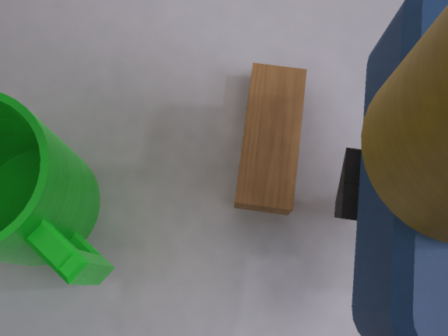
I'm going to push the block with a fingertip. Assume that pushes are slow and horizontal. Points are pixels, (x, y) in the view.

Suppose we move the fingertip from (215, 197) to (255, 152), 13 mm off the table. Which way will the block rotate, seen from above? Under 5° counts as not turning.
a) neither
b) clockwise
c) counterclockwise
c
